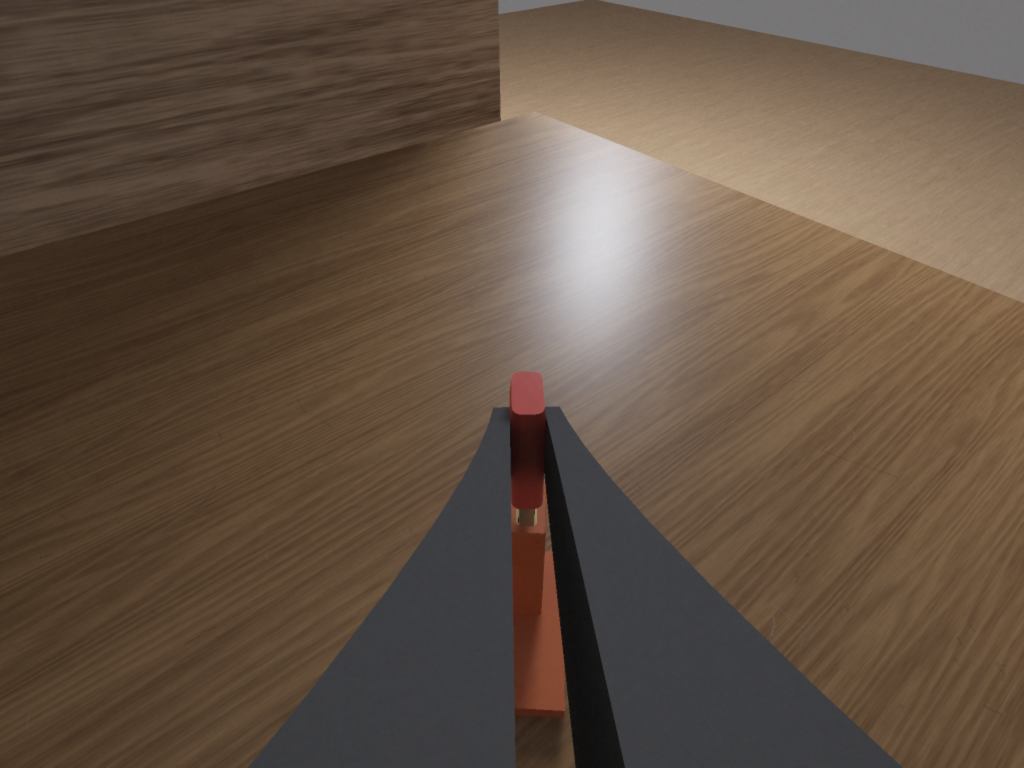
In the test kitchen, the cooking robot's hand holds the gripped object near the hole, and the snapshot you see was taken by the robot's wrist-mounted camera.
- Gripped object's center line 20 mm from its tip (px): (526, 467)
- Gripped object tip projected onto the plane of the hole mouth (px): (525, 516)
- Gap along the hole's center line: 3.4 mm
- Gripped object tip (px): (525, 509)
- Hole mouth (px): (526, 506)

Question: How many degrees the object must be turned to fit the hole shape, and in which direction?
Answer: 4° clockwise

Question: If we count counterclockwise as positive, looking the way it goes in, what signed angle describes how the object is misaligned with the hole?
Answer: 4°

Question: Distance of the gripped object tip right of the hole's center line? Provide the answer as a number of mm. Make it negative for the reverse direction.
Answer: -0.3

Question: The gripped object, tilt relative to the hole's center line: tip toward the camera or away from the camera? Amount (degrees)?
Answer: 0 degrees
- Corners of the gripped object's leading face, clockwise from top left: (518, 493), (532, 493), (534, 526), (519, 527)
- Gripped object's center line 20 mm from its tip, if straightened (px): (526, 467)
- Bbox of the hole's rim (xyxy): [517, 489, 535, 523]
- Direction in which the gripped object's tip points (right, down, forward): [0.01, 0.74, 0.68]

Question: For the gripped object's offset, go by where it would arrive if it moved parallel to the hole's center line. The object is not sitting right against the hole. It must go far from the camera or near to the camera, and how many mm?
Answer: Far from the camera, by 3.6 mm.

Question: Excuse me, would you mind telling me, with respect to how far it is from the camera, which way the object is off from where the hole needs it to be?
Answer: Too near the camera
